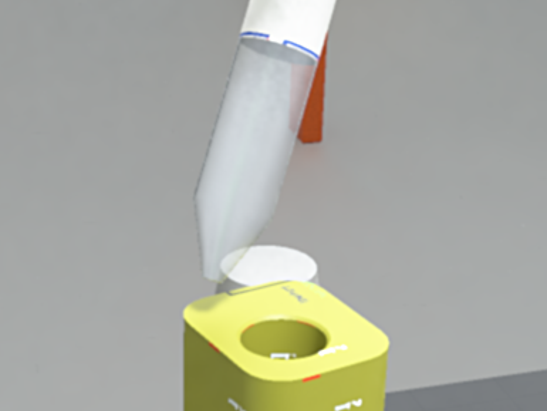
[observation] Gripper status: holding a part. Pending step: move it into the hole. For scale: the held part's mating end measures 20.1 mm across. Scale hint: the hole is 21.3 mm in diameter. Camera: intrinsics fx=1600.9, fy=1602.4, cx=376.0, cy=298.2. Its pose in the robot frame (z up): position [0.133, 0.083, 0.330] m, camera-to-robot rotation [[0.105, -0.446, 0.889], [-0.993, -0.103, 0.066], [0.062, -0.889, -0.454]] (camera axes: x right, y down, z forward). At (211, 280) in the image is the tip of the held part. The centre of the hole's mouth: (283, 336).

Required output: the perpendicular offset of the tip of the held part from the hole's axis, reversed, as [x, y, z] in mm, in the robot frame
[-5.9, -19.0, 0.0]
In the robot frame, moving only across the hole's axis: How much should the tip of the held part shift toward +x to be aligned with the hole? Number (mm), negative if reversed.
-5.9
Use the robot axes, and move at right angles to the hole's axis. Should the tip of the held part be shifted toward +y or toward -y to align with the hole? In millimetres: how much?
19.0 mm -y
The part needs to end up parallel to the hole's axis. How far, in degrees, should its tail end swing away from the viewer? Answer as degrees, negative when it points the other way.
-31
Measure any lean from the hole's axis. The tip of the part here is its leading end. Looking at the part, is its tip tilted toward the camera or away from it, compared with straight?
toward
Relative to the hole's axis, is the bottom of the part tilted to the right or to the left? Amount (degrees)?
14 deg left
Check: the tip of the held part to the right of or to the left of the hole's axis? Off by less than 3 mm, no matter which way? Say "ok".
left
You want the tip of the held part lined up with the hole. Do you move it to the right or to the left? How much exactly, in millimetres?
17.8 mm right
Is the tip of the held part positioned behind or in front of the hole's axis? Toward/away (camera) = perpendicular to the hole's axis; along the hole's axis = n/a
behind
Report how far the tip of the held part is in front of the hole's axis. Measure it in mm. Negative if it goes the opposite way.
-8.9
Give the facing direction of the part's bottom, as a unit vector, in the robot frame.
[-0.53, 0.16, -0.83]
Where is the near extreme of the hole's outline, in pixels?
(284, 358)
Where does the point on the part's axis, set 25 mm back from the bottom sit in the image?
(240, 182)
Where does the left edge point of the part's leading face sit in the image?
(201, 277)
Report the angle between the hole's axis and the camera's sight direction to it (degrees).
61
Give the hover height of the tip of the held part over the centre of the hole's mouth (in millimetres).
10.2
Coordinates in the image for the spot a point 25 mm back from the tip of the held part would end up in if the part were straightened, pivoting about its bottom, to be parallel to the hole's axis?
(213, 185)
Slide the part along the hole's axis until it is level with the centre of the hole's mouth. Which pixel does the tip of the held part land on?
(211, 317)
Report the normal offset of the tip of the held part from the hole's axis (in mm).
19.9
